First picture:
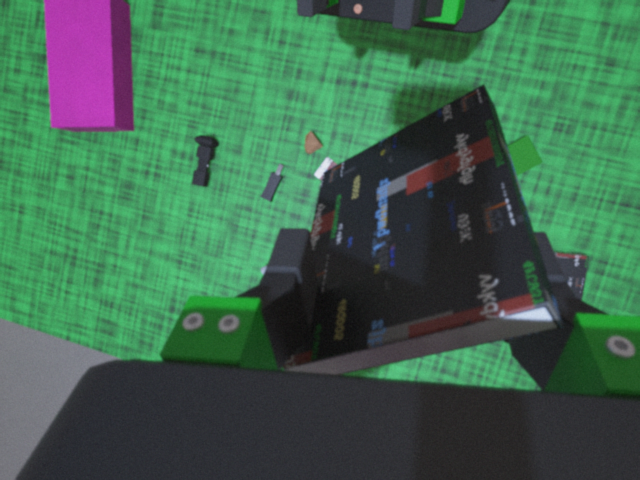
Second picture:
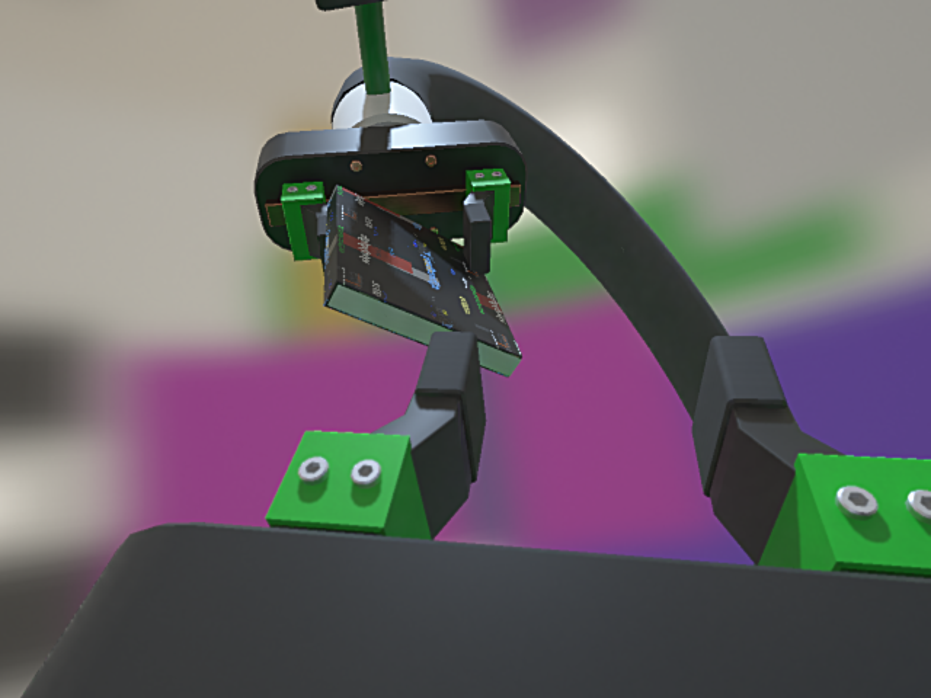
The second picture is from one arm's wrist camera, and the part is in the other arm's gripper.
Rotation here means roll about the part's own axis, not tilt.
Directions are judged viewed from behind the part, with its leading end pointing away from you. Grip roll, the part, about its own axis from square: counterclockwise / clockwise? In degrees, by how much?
Counterclockwise, 31.6 degrees
